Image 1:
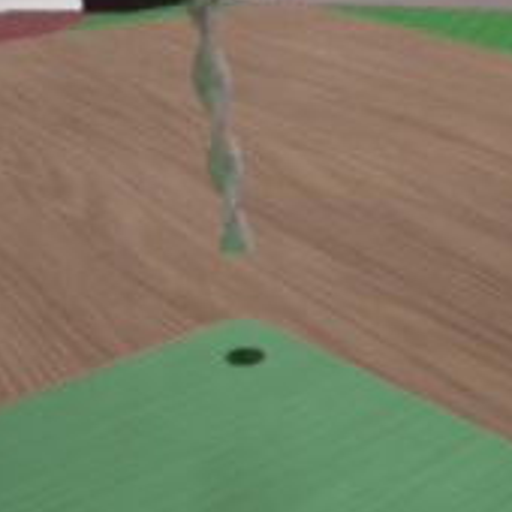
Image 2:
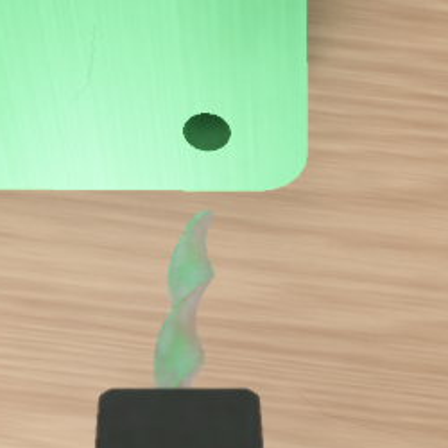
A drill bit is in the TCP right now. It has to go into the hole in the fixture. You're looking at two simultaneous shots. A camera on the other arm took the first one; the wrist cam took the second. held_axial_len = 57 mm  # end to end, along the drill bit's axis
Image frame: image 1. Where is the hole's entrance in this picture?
x=245, y=356
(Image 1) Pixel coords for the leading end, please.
x=236, y=249
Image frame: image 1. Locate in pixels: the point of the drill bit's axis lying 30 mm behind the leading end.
x=201, y=14
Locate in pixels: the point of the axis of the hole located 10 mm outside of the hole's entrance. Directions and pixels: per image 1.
x=240, y=285
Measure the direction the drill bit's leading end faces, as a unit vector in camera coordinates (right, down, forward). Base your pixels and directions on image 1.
[0.11, 0.88, 0.46]
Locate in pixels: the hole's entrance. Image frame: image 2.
x=206, y=132
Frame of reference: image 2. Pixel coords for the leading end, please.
x=198, y=224
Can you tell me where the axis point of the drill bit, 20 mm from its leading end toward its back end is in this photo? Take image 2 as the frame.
x=177, y=371
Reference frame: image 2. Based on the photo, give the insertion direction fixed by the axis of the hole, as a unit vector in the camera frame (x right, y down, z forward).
[0.10, -0.60, 0.80]
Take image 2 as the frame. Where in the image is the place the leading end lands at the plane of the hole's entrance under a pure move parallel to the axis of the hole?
x=209, y=132
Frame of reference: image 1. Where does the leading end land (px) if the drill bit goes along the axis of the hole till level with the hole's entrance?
x=243, y=355
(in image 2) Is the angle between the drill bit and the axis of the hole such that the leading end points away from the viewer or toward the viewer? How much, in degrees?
away, 6°
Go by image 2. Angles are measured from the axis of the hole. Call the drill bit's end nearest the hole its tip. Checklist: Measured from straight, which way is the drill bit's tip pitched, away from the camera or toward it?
The tip is pitched 6° away from the camera.
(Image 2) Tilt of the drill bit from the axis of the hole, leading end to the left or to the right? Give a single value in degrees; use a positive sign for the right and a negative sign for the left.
1
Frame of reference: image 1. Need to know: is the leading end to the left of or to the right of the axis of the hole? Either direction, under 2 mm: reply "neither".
neither
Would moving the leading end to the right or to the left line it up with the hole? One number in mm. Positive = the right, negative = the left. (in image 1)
0
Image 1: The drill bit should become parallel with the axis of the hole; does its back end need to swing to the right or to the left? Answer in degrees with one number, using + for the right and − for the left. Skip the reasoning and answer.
5
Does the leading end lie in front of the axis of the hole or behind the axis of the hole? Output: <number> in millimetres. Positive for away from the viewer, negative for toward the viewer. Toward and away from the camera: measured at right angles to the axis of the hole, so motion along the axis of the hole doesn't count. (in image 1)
0
